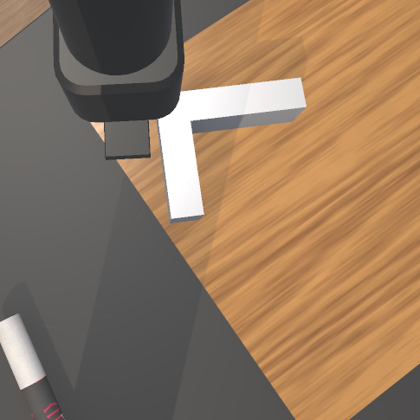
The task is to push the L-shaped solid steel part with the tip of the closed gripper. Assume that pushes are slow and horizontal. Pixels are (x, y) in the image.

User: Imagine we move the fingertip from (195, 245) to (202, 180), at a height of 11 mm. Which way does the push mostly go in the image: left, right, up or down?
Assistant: up

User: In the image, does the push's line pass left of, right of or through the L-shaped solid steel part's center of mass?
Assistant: Through it

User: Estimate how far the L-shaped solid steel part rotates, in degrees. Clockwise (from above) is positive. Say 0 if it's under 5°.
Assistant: 0
